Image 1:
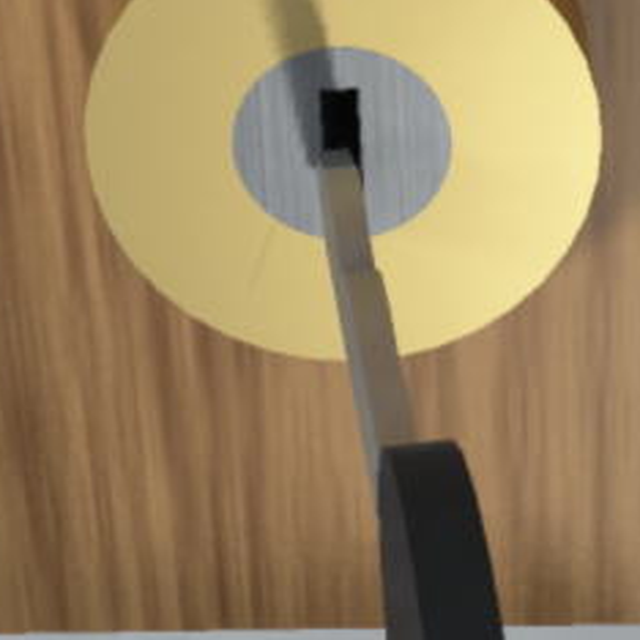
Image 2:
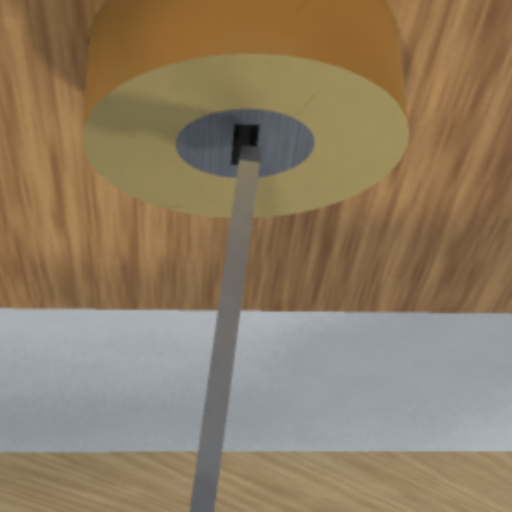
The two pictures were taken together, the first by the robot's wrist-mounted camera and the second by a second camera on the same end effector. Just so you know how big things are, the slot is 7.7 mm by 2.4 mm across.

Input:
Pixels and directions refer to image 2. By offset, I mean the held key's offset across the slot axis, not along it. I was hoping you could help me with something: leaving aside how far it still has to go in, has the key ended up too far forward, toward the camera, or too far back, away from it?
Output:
forward

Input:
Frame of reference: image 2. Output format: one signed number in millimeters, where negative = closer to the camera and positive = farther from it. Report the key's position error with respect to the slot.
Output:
-0.7

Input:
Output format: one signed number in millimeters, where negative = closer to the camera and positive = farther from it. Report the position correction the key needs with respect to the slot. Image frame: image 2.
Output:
0.7

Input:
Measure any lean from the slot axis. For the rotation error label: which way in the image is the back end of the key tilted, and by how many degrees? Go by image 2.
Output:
Left, 8°

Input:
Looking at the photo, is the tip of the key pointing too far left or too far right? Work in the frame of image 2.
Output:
It's pointing too far right.
